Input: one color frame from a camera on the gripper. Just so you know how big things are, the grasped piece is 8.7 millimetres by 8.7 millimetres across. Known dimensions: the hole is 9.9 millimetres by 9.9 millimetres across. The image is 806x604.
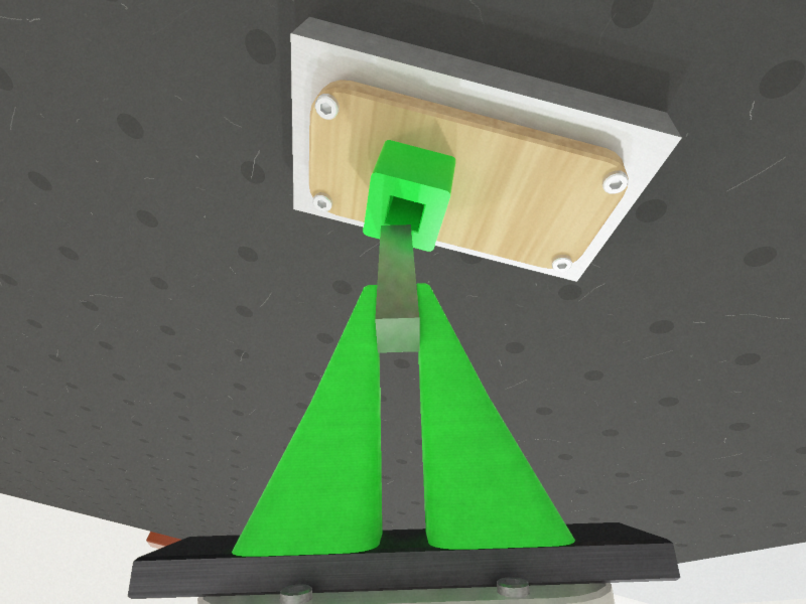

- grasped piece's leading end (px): (396, 238)
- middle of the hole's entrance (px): (404, 214)
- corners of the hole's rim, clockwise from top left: (390, 196), (424, 205), (417, 232), (384, 224)
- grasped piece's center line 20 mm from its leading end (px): (396, 272)
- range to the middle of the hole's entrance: 12.1 cm
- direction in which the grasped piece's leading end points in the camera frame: [-0.02, -0.55, 0.83]
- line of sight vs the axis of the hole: 37°
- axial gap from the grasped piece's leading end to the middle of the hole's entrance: 2.0 mm
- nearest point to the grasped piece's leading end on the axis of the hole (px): (403, 219)
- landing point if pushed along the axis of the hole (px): (397, 234)
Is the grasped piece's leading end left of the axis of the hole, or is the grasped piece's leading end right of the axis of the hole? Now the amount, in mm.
0.4 mm left
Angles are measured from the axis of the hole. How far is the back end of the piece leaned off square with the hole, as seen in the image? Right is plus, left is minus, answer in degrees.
7°
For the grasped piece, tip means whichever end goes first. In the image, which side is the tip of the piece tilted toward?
Left
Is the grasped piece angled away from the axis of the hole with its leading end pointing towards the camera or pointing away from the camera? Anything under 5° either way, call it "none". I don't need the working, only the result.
away
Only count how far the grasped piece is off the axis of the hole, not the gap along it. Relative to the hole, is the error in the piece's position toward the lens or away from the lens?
Away from the lens
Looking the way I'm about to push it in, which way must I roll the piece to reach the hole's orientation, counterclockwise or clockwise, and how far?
Clockwise, 13°.
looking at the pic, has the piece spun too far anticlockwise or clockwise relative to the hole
anticlockwise
